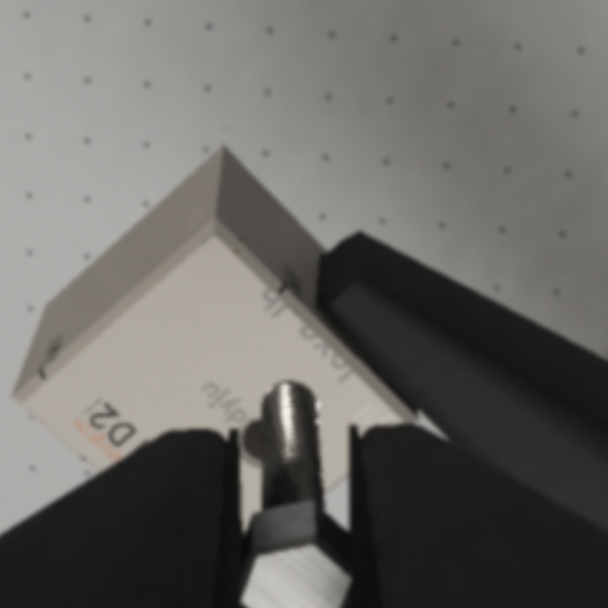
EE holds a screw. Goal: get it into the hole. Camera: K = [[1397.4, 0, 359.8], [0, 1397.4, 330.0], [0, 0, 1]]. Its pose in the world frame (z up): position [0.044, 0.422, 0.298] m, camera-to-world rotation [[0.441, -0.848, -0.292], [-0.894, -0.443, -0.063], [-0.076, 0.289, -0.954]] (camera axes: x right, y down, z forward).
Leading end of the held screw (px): (289,403)
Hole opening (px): (266,442)
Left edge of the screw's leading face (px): (261,404)
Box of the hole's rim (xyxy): [241, 421, 290, 463]
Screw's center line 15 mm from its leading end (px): (292,497)
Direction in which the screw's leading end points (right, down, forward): [-0.06, -0.44, 0.90]
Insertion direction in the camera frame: [-0.05, -0.42, 0.91]
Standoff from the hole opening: 29.4 mm
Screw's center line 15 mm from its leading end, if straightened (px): (290,494)
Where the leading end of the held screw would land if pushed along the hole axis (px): (287,275)
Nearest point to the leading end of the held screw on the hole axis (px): (263,597)
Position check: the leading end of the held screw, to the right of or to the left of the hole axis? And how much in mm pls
2.3 mm right
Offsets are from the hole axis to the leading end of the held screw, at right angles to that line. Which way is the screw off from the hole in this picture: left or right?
right
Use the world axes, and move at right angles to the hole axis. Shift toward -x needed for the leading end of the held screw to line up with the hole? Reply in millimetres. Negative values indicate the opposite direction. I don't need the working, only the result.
19.3
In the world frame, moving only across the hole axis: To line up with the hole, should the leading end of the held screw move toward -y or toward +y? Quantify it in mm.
6.2 mm -y
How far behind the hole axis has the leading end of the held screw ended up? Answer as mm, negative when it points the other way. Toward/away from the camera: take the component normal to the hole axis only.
-20.3
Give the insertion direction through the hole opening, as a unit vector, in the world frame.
[0.07, 0.17, -0.98]
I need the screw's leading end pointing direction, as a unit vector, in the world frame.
[0.08, 0.19, -0.98]
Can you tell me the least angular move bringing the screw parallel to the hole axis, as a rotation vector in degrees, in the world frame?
[-1, 1, 0]
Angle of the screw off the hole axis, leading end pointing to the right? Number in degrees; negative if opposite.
-1
